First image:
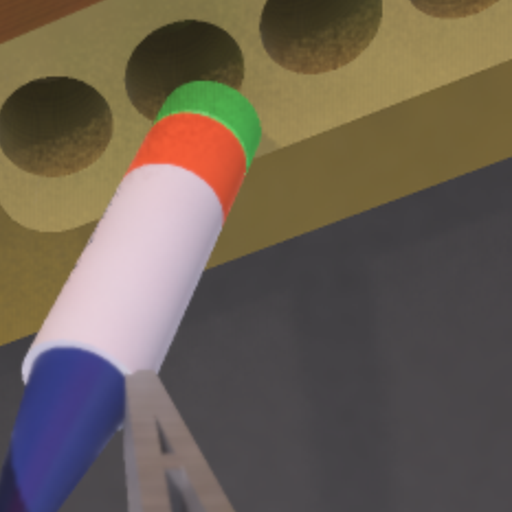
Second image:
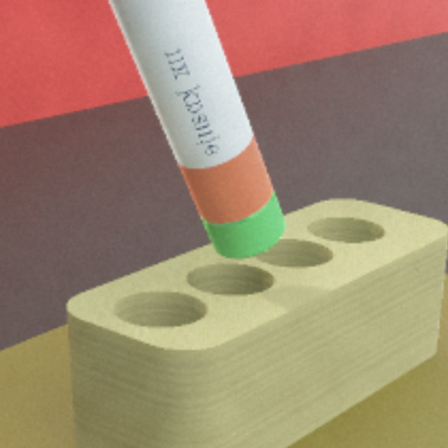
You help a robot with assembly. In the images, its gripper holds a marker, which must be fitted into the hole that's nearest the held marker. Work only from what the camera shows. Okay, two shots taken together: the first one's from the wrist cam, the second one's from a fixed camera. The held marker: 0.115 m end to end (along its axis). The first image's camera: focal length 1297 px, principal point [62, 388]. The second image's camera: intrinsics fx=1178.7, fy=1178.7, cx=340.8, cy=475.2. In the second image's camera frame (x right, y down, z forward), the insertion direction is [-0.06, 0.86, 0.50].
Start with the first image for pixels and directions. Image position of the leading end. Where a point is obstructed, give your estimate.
[212, 123]
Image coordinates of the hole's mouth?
[184, 75]
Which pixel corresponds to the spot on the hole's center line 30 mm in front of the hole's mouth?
[208, 165]
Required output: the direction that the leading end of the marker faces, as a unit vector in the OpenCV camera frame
[0.35, -0.68, 0.64]
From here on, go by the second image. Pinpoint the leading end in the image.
[250, 237]
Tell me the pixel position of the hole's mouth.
[230, 279]
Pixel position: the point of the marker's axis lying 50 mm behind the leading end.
[178, 54]
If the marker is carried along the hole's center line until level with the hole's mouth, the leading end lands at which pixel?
[249, 281]
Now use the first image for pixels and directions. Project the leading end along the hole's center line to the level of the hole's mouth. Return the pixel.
[202, 90]
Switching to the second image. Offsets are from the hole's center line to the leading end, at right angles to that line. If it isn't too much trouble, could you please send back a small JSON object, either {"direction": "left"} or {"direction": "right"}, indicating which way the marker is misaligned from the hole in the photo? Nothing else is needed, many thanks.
{"direction": "right"}
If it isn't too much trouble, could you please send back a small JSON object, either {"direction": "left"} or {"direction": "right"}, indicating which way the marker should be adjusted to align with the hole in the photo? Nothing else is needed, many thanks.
{"direction": "left"}
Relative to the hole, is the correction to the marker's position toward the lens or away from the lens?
Away from the lens
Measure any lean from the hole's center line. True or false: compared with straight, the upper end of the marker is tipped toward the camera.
True
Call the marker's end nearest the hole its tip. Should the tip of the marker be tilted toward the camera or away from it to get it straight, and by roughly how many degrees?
Toward the camera, 15°
